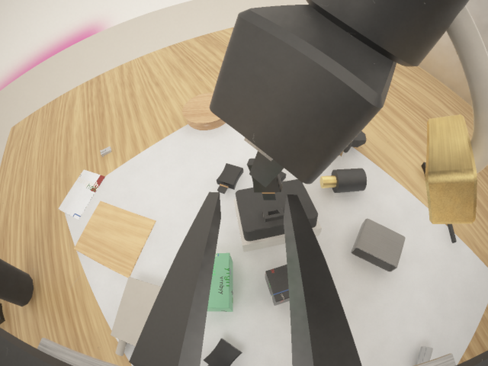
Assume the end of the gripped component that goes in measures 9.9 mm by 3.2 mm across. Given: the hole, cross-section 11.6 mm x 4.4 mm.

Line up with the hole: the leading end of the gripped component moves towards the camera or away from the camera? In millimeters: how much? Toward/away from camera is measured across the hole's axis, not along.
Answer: away, 10.4 mm

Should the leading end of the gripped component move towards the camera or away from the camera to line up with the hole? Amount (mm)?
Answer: away, 10.4 mm

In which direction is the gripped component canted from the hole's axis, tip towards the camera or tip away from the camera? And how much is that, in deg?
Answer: towards, 5°

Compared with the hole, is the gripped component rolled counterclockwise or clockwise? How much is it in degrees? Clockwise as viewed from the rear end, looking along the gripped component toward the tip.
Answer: Hard to tell from this view: somewhere between 31° clockwise and 2° clockwise. A closer look or another angle would help.

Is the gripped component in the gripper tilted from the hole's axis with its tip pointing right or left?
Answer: right

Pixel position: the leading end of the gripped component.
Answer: (270, 198)

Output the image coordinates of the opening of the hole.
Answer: (273, 212)

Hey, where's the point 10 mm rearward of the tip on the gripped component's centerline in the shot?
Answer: (268, 189)

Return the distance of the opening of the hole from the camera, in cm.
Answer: 22.4 cm

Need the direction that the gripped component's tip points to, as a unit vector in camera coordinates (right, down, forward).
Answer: [0.21, 0.78, 0.59]

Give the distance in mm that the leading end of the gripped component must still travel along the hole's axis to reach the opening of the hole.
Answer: 27.5 mm

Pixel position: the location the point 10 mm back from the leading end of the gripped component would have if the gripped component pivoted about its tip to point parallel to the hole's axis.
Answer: (269, 189)

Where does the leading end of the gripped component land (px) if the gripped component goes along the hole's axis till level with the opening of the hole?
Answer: (271, 221)
